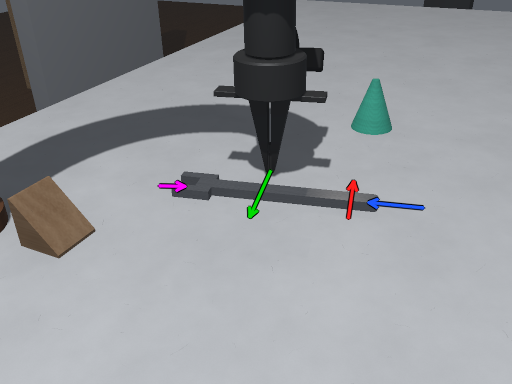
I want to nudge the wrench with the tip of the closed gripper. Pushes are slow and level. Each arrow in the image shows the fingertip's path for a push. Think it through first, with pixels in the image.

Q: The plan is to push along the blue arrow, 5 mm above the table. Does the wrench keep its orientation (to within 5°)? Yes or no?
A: Center of mass: (264, 192)
Path: (422, 207) to (369, 202)
Looking along the push, its line passes 1 mm right of the center of mass.
That leaves almost no lever to turn it.
Answer: Yes
